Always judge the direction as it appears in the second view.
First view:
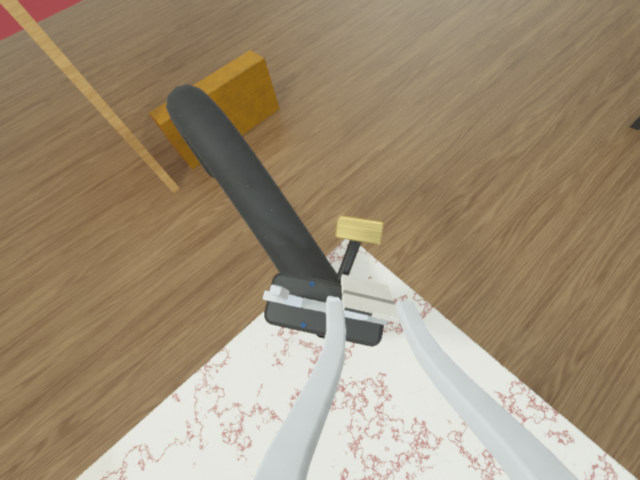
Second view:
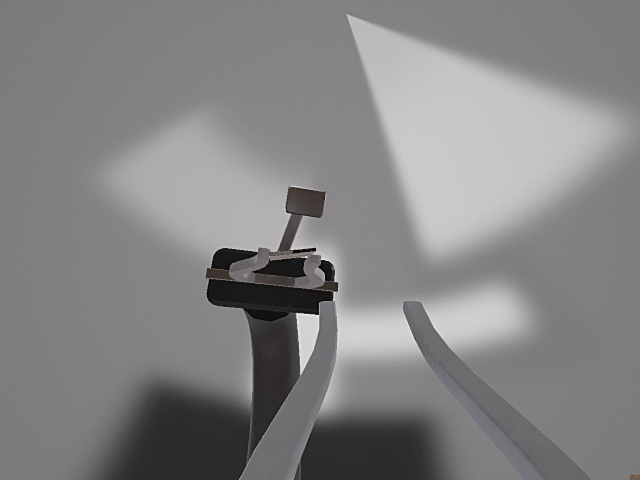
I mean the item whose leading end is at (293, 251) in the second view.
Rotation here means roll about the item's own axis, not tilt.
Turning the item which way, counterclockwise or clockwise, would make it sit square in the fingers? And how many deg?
13° clockwise
